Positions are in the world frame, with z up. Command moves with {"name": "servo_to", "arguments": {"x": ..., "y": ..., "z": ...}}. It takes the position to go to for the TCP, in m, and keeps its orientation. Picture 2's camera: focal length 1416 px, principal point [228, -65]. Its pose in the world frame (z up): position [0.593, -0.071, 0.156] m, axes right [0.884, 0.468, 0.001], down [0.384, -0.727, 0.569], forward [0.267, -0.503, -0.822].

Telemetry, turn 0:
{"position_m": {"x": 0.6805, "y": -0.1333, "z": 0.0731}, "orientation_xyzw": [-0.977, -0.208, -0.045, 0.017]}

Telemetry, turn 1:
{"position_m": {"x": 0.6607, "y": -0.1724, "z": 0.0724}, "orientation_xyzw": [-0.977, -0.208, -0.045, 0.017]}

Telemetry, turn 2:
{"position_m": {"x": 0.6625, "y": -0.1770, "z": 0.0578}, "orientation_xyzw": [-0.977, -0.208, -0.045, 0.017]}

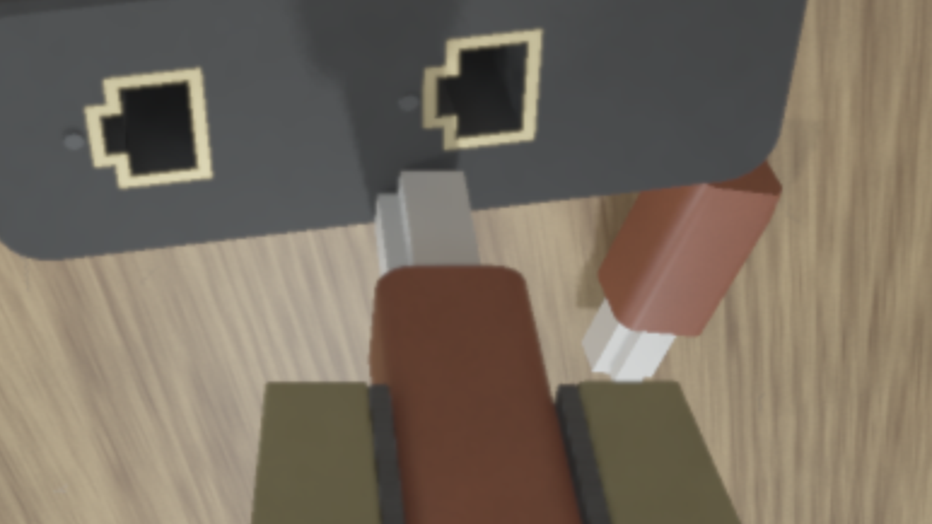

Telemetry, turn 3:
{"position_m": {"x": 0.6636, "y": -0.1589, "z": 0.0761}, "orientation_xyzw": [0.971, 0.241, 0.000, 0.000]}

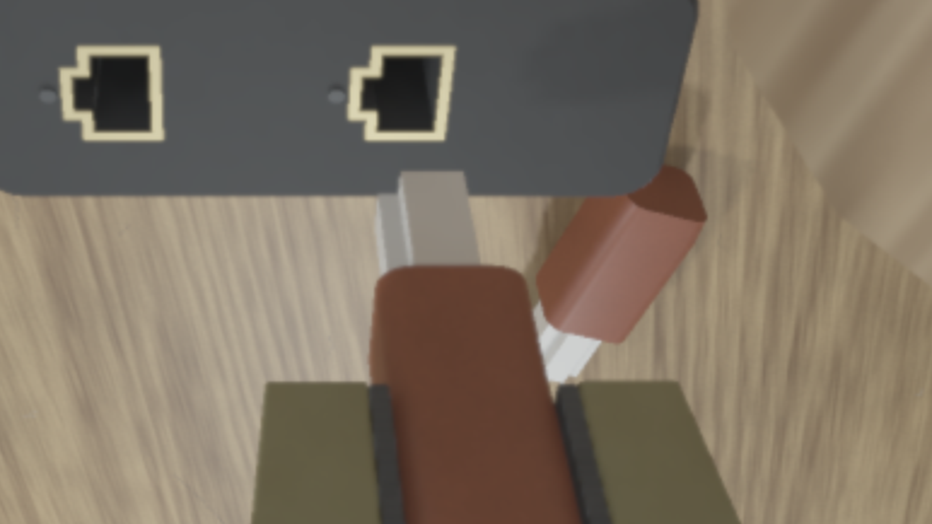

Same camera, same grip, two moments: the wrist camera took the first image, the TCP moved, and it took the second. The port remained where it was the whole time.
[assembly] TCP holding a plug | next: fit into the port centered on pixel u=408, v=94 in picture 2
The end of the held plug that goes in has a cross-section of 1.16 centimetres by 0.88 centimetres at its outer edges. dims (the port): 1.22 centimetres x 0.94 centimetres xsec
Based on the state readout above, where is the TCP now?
{"x": 0.6636, "y": -0.1589, "z": 0.0761}
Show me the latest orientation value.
[0.971, 0.241, 0.000, 0.000]
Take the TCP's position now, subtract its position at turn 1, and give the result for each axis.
{"x": 0.0029, "y": 0.0135, "z": 0.0037}
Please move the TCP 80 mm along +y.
{"name": "servo_to", "arguments": {"x": 0.6636, "y": -0.0789, "z": 0.0761}}
